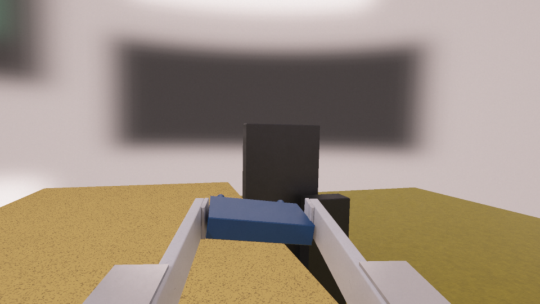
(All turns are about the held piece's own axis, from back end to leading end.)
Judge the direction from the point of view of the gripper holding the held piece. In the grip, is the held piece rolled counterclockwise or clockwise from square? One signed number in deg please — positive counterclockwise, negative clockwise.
-7

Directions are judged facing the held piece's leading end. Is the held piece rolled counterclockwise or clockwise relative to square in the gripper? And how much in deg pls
7° counterclockwise

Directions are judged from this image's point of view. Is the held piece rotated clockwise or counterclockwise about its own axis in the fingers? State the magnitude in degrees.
7° clockwise
